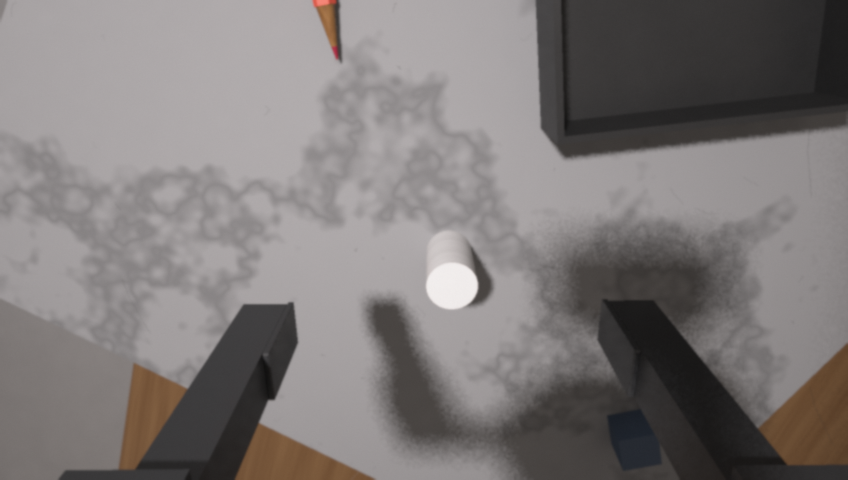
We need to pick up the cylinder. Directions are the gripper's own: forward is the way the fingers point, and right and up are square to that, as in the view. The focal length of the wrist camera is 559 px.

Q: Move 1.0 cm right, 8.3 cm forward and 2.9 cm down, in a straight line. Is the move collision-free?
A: Yes.

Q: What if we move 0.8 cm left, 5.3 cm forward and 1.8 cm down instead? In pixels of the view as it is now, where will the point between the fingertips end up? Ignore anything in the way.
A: [424, 296]

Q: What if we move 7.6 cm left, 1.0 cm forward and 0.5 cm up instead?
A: [219, 294]
